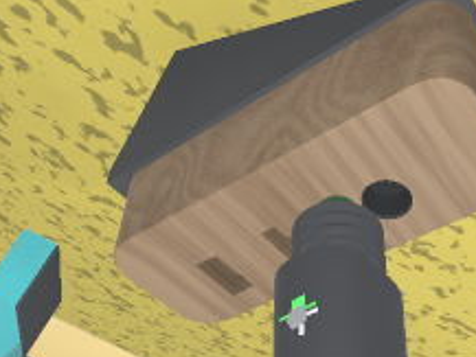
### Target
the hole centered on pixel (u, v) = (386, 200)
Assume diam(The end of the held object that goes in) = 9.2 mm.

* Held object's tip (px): [337, 211]
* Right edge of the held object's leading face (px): [358, 212]
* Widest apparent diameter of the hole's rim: 47 px
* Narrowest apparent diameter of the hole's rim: 36 px
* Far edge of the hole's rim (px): [385, 217]
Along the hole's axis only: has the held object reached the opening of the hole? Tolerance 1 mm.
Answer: No
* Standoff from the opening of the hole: 10 mm
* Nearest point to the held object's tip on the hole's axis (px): [385, 236]
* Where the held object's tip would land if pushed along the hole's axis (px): [340, 174]
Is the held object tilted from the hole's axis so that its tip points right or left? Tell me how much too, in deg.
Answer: Left, 4°
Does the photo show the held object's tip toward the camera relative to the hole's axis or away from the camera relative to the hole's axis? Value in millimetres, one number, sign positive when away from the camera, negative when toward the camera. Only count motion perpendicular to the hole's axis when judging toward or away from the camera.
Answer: -6
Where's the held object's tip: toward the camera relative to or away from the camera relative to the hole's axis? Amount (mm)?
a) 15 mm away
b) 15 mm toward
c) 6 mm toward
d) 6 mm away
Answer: c
